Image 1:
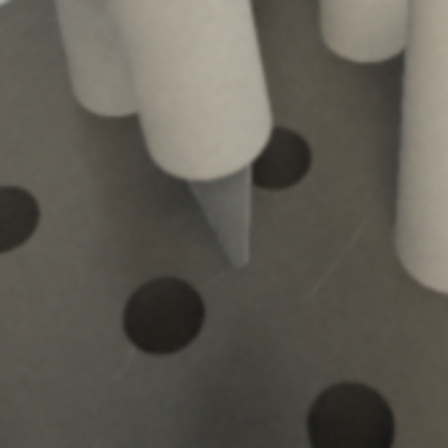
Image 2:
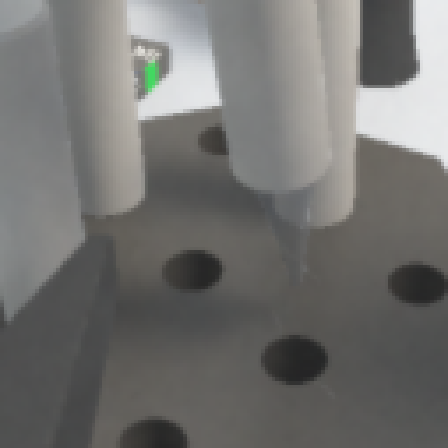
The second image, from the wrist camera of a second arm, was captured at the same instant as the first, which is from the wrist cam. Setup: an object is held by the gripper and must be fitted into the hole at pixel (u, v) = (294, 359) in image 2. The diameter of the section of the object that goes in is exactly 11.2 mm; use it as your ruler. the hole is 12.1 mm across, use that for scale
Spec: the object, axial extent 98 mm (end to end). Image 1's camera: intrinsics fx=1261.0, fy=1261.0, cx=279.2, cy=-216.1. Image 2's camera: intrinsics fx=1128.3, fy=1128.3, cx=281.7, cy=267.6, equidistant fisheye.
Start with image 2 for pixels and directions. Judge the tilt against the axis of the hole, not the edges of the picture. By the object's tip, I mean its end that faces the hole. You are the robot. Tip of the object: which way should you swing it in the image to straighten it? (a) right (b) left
b

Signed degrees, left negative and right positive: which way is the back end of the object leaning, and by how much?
-5°

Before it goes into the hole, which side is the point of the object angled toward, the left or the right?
It's angled toward the right.

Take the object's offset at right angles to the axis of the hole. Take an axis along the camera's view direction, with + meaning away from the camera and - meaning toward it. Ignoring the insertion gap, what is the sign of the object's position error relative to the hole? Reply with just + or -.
+

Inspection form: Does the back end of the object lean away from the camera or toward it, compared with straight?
The back end leans 4° toward the camera.

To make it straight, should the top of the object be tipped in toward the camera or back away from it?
It should be tipped 4 degrees back away from the camera.
